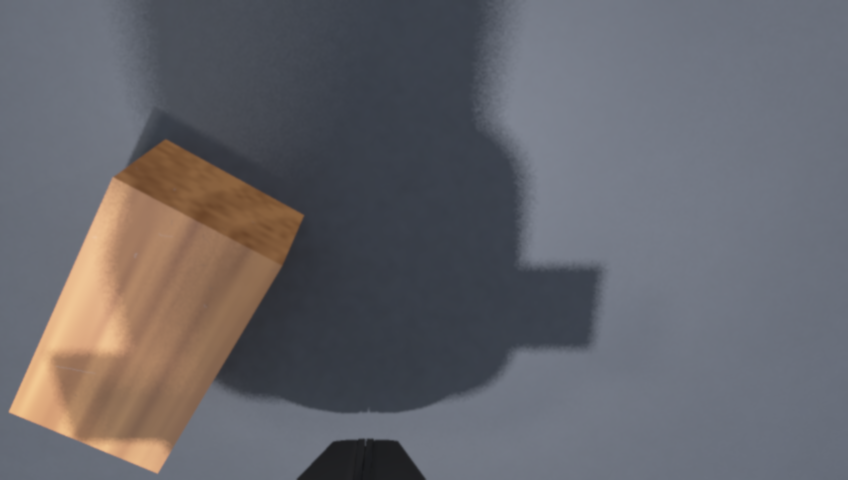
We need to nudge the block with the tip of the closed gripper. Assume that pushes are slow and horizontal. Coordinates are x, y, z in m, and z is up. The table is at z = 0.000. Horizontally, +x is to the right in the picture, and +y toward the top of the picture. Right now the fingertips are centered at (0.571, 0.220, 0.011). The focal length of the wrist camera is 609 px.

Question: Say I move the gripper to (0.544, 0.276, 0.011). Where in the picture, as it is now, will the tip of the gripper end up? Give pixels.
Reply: (195, 191)

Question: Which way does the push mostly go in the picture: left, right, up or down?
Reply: up

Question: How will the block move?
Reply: It slides, and turns counterclockwise by about 45° (seen from above).
